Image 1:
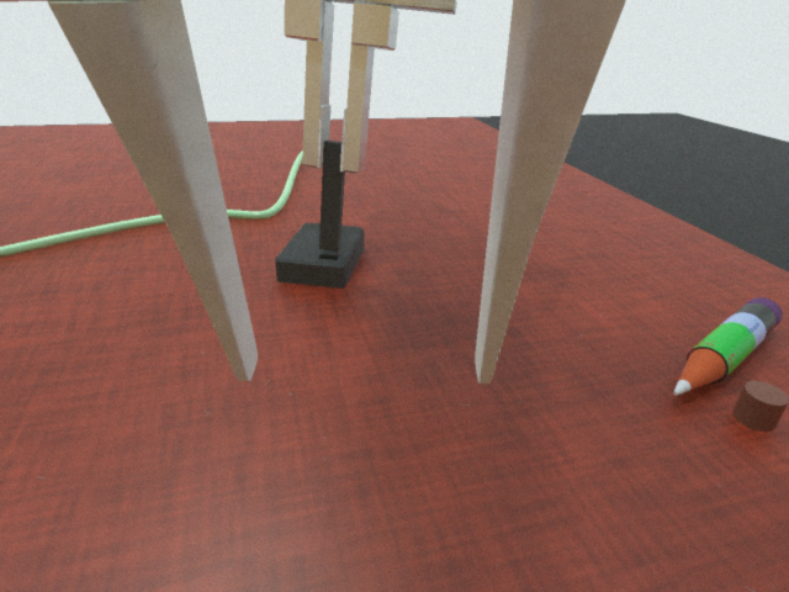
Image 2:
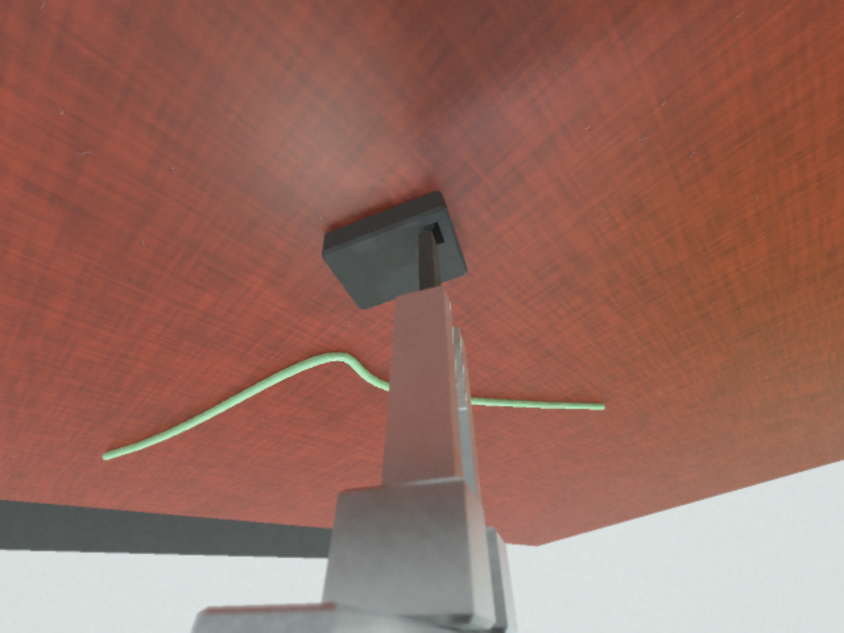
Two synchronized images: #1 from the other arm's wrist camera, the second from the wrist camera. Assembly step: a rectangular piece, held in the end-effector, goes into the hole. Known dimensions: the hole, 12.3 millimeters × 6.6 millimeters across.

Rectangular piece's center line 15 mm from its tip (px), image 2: (429, 261)
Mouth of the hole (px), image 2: (434, 234)
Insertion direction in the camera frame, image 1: [-0.03, 0.87, 0.49]
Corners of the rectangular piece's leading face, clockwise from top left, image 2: (418, 233), (431, 229), (438, 250), (425, 253)
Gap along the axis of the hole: 0.38 cm
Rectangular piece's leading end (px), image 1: (329, 249)
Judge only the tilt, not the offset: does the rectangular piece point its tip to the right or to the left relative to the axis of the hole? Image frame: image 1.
Left
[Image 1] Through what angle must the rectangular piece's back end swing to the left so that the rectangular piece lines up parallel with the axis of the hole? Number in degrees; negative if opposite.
4
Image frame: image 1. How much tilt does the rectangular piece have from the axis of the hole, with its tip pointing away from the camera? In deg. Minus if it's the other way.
-5
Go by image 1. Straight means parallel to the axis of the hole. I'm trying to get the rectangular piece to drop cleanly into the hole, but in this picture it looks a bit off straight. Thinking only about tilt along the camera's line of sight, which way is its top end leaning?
Away from the camera
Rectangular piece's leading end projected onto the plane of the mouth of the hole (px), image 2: (427, 237)
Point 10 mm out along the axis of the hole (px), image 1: (328, 242)
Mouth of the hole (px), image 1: (328, 257)
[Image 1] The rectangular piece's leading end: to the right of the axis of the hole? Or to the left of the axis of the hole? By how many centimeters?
0.09 cm right
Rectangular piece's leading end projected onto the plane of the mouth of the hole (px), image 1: (329, 254)
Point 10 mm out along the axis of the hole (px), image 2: (438, 247)
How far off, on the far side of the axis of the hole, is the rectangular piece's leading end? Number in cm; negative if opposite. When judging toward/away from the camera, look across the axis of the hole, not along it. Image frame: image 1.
0.36
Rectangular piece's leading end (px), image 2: (428, 242)
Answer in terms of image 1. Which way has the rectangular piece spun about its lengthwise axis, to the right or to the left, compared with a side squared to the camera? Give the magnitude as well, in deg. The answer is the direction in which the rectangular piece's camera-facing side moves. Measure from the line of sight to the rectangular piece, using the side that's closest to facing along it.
Unclear from this view: somewhere between 28 degrees left and 2 degrees right. I'd look again from closer, or from another side.
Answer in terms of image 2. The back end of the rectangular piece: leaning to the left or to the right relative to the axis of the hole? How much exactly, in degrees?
6 degrees left
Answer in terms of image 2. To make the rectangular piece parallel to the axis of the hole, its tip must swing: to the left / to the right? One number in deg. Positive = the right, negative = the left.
-6
